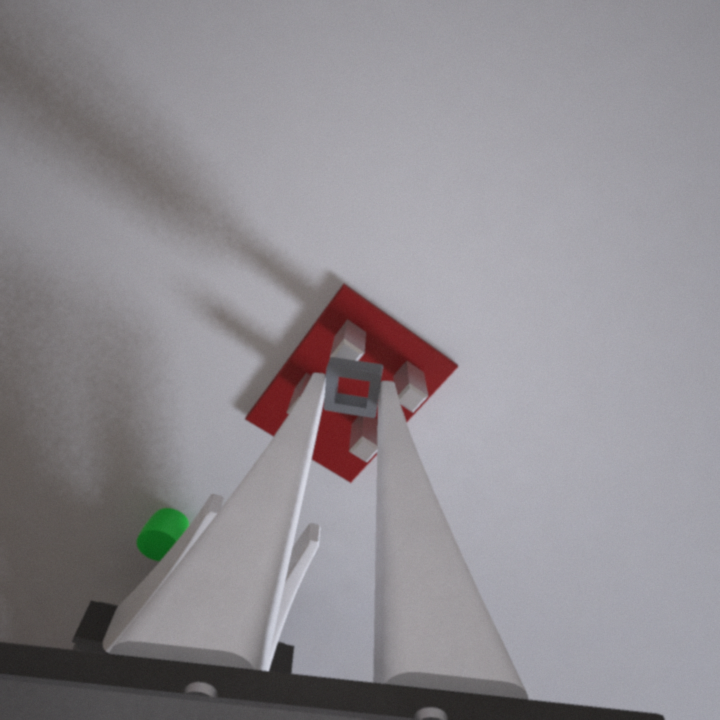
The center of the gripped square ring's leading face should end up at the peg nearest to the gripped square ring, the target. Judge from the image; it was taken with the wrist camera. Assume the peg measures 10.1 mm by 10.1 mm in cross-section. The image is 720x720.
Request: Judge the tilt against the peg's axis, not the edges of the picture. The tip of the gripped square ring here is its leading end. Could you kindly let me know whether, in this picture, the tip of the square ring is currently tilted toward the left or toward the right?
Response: The tip is tilted toward the right.

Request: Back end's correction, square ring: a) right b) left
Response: a

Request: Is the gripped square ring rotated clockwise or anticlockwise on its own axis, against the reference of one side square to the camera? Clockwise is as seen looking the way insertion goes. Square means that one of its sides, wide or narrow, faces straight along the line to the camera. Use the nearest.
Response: Anticlockwise

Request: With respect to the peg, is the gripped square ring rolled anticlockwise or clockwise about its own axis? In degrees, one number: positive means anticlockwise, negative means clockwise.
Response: +30

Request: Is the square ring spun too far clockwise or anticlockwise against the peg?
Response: anticlockwise

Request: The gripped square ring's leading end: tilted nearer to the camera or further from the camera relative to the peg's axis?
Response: Nearer

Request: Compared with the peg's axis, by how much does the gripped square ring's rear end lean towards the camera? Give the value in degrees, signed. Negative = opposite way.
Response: -6

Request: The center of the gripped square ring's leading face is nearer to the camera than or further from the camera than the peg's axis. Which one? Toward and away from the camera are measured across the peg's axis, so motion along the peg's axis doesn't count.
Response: Further

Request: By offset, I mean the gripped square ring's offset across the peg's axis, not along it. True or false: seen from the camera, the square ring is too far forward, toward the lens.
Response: False

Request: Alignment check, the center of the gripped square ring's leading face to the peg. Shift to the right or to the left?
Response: Left

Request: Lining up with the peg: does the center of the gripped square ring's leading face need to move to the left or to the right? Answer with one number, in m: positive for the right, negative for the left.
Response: -0.0043

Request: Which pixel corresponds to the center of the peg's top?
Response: [346, 356]

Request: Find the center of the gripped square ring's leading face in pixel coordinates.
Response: [354, 382]

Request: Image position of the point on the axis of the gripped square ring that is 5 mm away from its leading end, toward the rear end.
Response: [352, 389]

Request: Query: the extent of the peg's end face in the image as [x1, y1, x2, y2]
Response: [333, 343, 360, 368]

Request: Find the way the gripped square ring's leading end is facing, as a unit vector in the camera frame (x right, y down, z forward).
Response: [0.13, -0.51, 0.85]

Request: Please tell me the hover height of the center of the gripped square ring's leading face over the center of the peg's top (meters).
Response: 0.0123

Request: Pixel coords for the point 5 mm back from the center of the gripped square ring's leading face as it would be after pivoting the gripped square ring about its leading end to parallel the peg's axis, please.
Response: [353, 388]

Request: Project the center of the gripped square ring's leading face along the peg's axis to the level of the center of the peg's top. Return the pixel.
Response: [355, 368]
